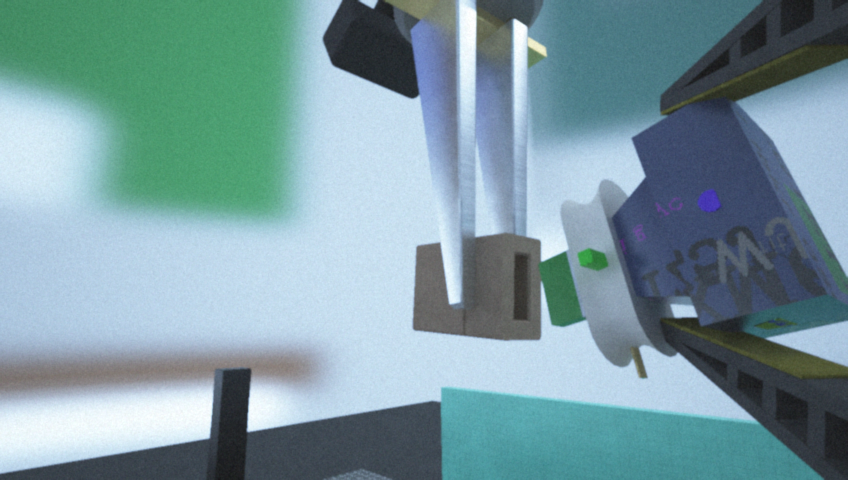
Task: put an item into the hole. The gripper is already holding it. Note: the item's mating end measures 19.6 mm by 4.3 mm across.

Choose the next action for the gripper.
Tilt the item's back end 18 degrees down in the image and 3 degrees toward the camera, pivoting on its tip. Turn it 5 degrees counterclockwise, as seen from its back end. Move the item 2 mm up in the image and 9 mm away from the camera. Then push it straight in.

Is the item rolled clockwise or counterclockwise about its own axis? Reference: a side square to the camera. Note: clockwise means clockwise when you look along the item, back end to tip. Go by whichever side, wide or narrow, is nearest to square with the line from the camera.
Clockwise

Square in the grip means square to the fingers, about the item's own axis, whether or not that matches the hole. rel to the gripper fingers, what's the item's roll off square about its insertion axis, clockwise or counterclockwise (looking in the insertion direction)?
clockwise

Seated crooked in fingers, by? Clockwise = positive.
+16°

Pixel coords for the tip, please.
(548, 295)

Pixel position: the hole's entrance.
(522, 287)

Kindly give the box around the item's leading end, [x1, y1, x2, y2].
[538, 264, 560, 326]

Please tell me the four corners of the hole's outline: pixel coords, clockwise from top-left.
(515, 253), (529, 255), (529, 320), (515, 320)

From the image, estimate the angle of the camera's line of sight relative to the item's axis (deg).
58

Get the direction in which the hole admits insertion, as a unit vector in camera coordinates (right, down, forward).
[-0.61, 0.10, 0.79]

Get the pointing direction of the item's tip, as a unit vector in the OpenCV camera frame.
[-0.61, 0.40, 0.68]

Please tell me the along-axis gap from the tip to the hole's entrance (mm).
18

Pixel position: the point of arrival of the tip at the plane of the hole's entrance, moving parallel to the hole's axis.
(503, 294)

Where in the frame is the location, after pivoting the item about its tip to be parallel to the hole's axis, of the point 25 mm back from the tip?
(631, 295)
